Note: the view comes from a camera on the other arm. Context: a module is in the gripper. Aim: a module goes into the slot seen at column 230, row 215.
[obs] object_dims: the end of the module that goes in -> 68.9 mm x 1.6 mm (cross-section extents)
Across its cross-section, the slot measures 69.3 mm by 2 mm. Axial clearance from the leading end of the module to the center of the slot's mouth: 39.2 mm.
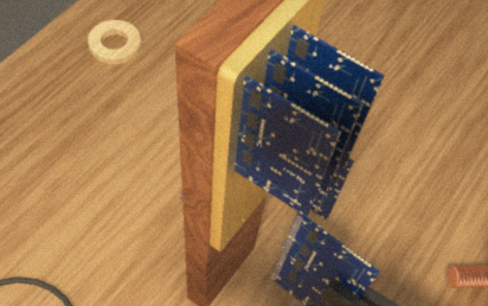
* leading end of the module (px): (283, 247)
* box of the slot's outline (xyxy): [226, 184, 234, 240]
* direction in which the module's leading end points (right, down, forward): [-0.76, -0.61, 0.24]
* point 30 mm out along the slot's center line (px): (271, 242)
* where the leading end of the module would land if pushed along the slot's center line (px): (227, 210)
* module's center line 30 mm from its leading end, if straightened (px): (327, 277)
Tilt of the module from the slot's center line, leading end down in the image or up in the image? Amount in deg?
up, 4°
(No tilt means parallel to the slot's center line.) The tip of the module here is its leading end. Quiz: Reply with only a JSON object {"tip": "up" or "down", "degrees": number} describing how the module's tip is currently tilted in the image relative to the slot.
{"tip": "up", "degrees": 4}
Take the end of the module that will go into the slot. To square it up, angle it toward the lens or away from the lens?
Toward the lens
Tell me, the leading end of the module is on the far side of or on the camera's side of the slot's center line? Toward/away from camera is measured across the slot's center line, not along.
camera's side
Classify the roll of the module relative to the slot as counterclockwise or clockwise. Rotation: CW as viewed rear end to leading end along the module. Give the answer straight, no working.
clockwise
